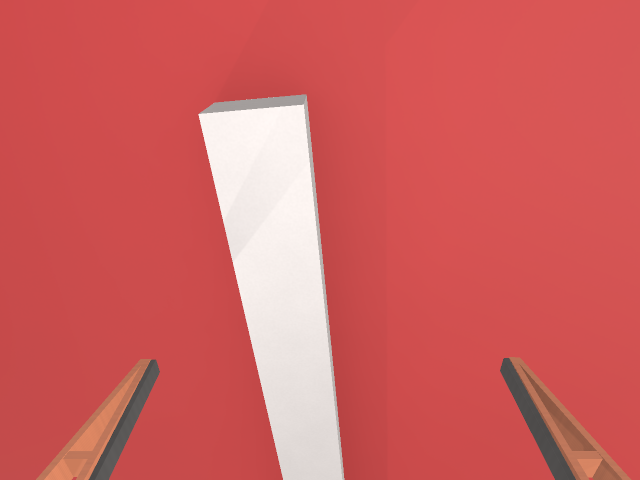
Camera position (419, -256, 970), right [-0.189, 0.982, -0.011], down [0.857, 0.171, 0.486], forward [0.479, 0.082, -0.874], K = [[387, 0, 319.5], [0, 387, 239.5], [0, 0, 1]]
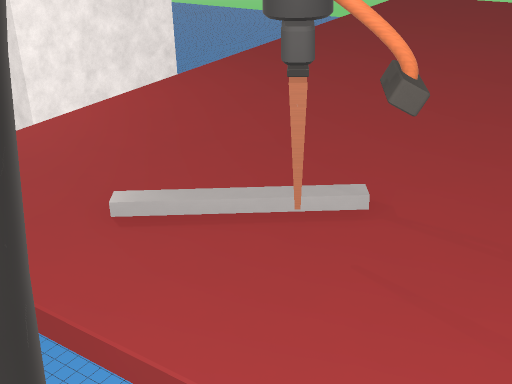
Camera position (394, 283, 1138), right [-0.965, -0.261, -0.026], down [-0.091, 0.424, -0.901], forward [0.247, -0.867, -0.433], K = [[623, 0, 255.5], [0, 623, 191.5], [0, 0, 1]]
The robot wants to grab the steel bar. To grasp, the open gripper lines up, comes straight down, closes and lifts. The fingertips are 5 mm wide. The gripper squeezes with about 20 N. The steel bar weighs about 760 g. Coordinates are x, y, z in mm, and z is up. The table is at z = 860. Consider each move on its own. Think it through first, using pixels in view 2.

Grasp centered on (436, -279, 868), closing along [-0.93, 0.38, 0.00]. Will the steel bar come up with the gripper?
Open fingertips: (328, 181) and (417, 205)
Their height above the table: 8 mm
Way in: clear.
The fingers overlap it by 8 mm from their tips.
They only catch its edge, so the first finger pushes it aside.
Answer: No

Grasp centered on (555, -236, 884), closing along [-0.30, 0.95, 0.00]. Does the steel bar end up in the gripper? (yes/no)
Open fingertips: (241, 165) and (243, 208)
Their height above the table: 24 mm
Way in: clear.
Between the pads: nothing. They close 8 mm short of it.
Answer: no

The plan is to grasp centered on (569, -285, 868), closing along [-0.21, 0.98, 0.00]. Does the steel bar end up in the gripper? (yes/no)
Open fingertips: (239, 199) and (246, 160)
Their height above the table: 8 mm
Way in: a finger hits the steel bar at (241, 193).
Answer: no
